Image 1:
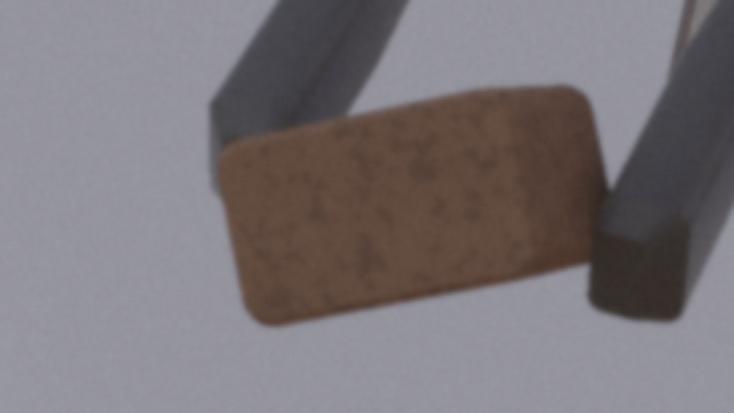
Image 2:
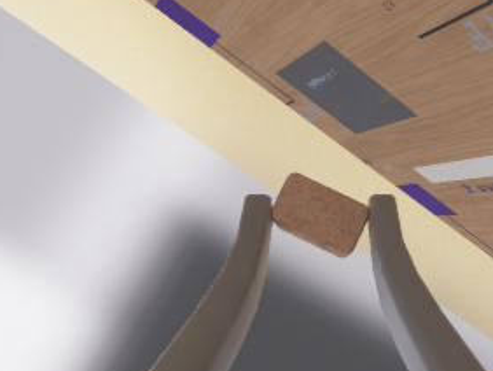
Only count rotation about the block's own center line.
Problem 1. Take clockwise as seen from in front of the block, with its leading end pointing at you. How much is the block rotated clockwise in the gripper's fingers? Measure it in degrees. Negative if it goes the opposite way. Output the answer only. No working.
-25
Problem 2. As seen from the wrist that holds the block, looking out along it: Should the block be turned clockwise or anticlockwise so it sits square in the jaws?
anticlockwise
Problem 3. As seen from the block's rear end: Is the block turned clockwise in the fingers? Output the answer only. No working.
yes
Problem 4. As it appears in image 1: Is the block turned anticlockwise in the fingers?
yes
